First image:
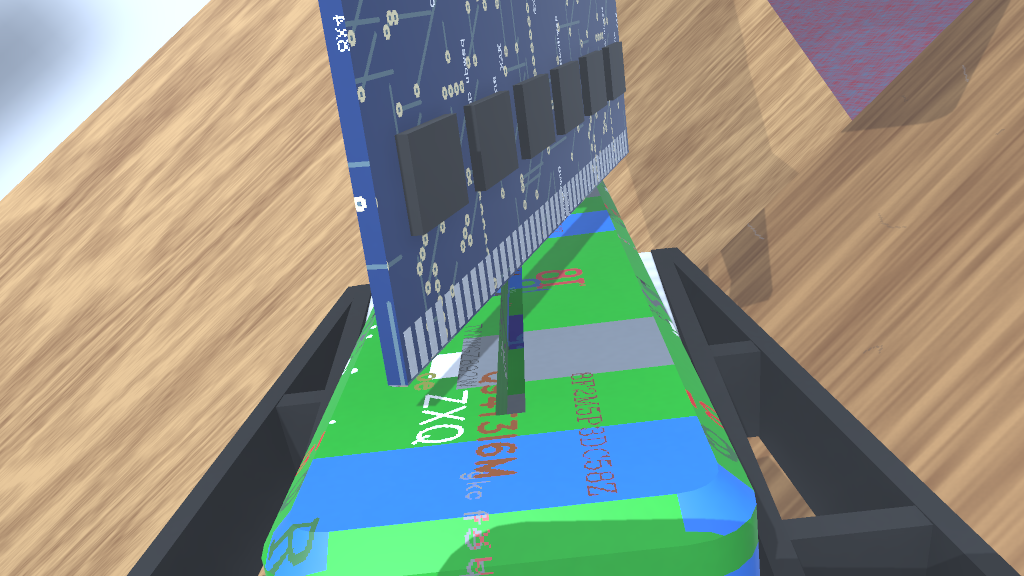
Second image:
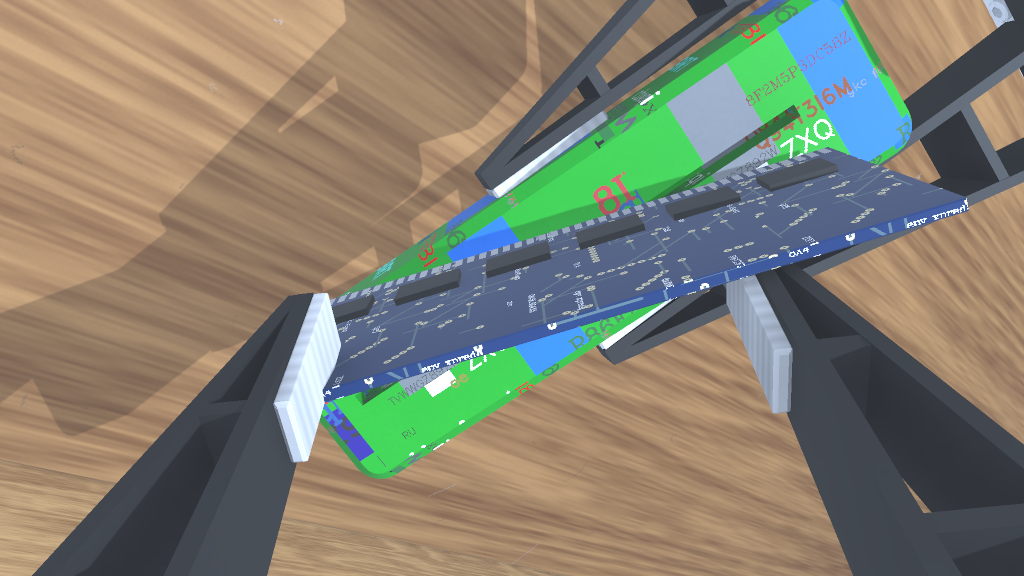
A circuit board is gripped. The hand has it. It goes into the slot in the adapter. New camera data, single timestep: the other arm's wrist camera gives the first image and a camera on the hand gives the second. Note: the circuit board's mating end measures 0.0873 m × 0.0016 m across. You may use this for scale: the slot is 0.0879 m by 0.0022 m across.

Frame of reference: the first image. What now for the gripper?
Roll the circuit board 17° anticlockwise, as seen from its rear end. Move the circuit board 5.2 mm to the left and 2.5 mm away from the viewer. Then slide it straight in.
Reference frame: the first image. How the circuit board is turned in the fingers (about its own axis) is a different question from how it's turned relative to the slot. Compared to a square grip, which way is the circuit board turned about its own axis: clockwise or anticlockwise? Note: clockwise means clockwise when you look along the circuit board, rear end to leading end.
Anticlockwise
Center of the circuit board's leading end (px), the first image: (553, 226)
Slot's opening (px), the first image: (512, 252)
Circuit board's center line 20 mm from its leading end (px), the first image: (533, 48)
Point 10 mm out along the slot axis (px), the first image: (501, 169)
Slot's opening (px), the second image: (568, 261)
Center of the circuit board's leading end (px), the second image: (564, 232)
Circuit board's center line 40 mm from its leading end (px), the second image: (584, 304)
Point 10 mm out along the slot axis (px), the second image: (572, 277)
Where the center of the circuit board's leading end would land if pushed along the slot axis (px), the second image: (563, 228)
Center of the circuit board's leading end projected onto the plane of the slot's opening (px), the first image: (556, 253)
